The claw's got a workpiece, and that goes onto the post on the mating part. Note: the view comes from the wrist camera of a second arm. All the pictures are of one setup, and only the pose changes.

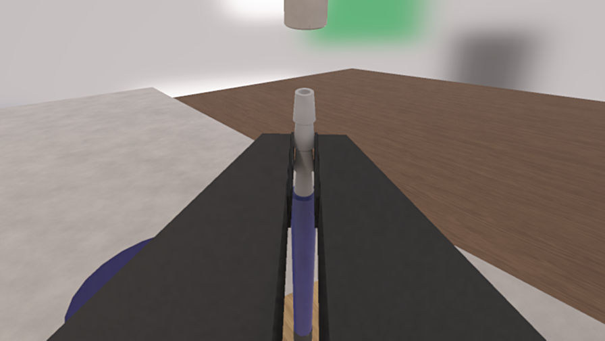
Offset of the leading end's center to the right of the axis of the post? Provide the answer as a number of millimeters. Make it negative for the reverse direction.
0
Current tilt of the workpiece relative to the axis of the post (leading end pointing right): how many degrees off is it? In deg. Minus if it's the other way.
0
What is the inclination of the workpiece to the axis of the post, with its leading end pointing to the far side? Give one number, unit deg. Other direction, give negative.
0
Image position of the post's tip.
(304, 91)
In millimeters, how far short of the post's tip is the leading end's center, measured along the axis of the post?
13 mm

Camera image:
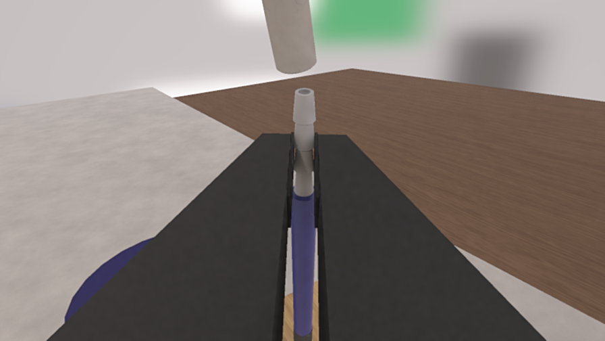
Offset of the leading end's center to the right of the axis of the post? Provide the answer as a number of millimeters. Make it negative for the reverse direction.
-2
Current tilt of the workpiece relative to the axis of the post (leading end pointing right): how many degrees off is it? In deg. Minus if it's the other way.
9
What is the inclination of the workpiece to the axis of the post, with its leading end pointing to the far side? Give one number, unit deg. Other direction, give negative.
5
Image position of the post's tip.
(304, 91)
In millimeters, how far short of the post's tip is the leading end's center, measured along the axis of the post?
7 mm

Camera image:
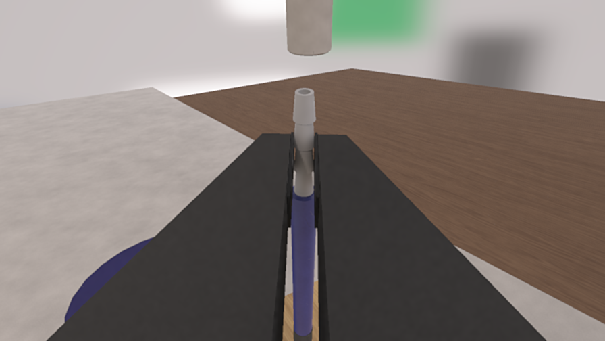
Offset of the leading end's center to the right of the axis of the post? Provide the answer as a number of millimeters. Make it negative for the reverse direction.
1
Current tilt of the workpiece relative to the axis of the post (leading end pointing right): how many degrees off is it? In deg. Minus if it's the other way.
1
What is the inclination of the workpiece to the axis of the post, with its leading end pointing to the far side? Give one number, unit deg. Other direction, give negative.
-3
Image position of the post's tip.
(304, 91)
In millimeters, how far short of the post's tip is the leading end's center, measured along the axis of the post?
10 mm
